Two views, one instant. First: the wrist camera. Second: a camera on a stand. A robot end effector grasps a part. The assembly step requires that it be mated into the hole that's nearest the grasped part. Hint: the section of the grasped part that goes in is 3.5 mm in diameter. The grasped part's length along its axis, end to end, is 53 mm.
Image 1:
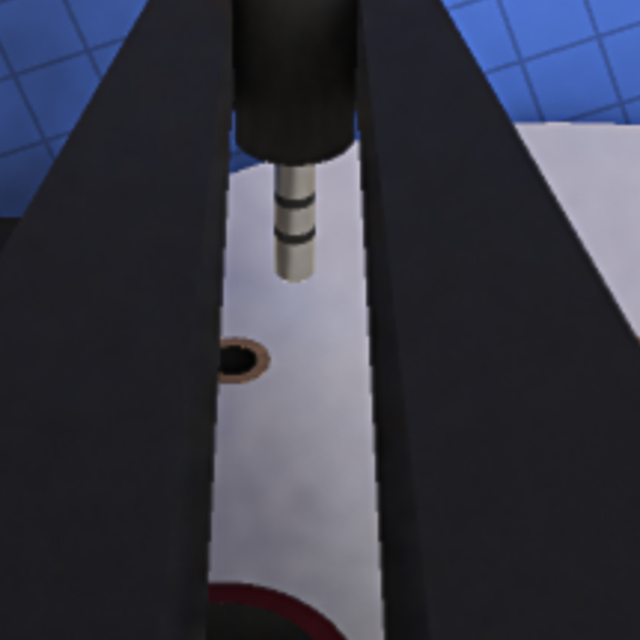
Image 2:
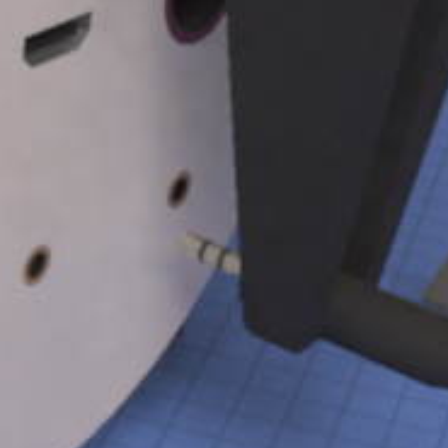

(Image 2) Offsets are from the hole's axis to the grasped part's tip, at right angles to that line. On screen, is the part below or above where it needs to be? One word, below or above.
below
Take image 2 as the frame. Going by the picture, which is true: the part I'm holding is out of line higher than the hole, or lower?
lower
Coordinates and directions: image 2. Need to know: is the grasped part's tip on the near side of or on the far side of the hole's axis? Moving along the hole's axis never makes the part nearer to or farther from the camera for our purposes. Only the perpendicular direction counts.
Near side
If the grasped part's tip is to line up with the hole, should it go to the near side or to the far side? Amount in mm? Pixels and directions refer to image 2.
Far side, 1.8 mm
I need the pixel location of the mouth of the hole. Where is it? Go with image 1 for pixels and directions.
(233, 360)
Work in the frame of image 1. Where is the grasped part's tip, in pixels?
(294, 274)
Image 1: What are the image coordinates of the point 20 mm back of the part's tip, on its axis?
(294, 70)
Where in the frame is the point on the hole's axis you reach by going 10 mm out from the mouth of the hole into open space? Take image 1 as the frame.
(232, 260)
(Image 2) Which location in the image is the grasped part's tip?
(182, 240)
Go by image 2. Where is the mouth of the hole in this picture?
(179, 189)
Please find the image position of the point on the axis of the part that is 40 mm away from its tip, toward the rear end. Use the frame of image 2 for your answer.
(405, 337)
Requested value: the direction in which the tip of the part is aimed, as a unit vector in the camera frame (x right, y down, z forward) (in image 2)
[-0.82, -0.32, 0.46]
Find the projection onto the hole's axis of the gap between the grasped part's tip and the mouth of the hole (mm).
5.1 mm
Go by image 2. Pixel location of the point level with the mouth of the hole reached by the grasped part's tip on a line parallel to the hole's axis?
(156, 229)
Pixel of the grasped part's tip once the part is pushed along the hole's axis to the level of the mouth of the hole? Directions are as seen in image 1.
(294, 323)
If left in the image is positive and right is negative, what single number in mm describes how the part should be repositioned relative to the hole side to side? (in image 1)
+5.3 mm
